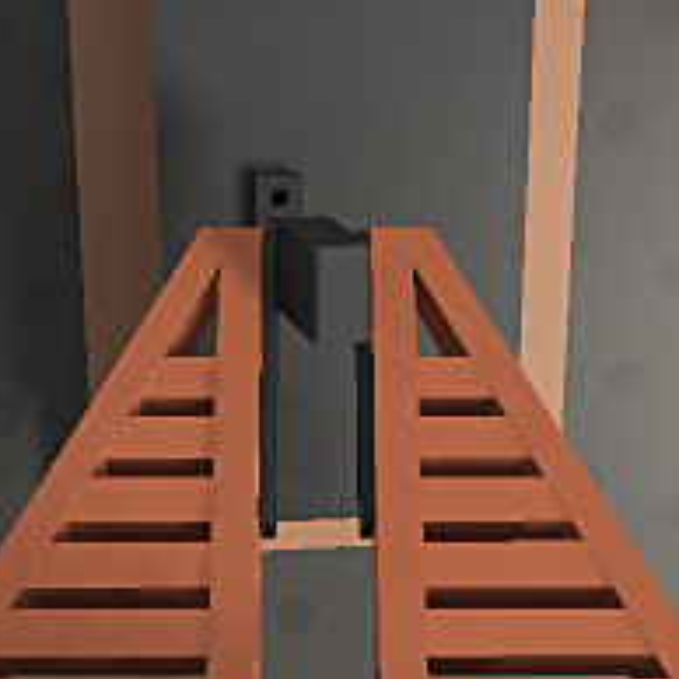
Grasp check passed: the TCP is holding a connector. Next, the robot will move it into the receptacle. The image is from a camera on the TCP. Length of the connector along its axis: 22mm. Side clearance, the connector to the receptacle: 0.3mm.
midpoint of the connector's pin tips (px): (273, 240)
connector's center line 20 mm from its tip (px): (337, 290)
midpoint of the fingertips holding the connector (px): (316, 244)
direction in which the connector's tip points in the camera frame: [-0.28, -0.28, 0.92]
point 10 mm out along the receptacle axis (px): (289, 236)
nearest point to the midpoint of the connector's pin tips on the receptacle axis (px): (288, 234)
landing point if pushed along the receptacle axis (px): (265, 221)
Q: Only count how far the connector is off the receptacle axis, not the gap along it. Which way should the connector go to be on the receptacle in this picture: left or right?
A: right
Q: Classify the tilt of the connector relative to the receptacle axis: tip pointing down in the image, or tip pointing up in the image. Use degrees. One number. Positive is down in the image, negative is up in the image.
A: 0
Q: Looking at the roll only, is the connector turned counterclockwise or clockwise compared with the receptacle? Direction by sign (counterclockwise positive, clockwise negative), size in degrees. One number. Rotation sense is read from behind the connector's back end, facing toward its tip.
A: 0
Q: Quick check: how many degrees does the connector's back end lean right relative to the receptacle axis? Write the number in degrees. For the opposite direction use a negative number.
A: +10
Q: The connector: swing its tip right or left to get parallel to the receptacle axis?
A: right
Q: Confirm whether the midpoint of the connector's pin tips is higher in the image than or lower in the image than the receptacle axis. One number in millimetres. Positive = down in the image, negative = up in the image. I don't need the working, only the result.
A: +1
